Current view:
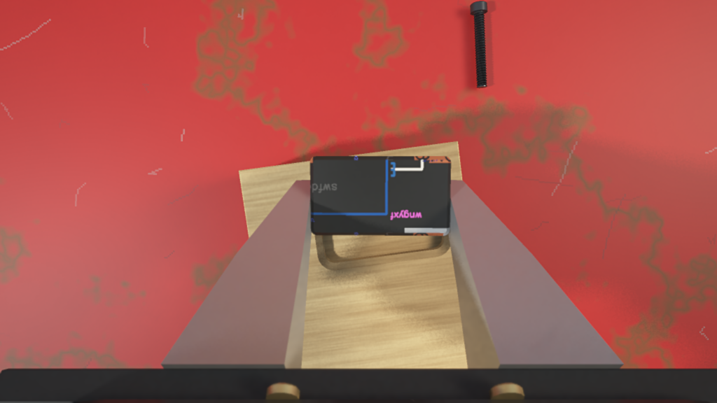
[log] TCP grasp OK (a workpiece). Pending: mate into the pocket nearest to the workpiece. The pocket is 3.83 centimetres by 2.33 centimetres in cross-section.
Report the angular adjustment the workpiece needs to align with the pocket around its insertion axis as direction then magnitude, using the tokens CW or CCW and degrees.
CCW 8
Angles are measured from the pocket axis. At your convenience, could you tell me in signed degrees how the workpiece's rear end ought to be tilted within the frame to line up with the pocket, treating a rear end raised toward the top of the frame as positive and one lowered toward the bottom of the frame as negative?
+2°
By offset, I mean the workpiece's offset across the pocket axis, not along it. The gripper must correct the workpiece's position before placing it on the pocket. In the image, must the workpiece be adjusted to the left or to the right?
To the right
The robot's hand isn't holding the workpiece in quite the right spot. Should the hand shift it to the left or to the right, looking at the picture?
It should shift it to the right.
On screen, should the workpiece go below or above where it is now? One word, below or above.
below
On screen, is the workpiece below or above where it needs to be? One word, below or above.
above
